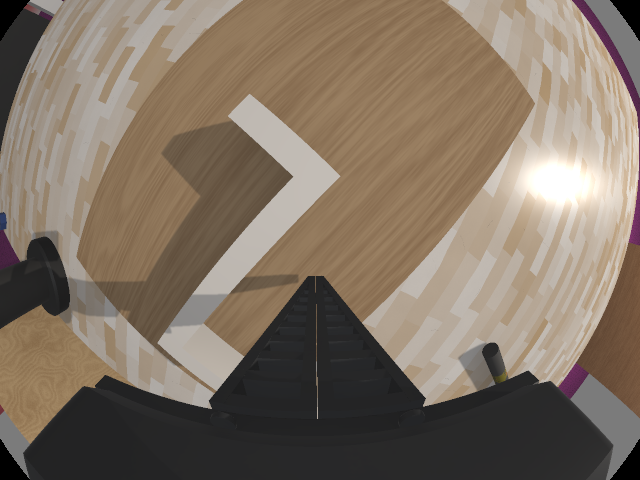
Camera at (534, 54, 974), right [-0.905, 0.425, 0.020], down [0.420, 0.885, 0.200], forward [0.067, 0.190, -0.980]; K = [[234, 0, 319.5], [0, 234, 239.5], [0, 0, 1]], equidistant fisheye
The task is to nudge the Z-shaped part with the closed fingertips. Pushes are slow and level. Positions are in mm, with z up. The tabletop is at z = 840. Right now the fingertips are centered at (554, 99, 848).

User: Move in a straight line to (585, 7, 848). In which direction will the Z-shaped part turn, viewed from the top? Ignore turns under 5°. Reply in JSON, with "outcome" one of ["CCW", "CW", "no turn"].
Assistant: {"outcome": "CCW"}
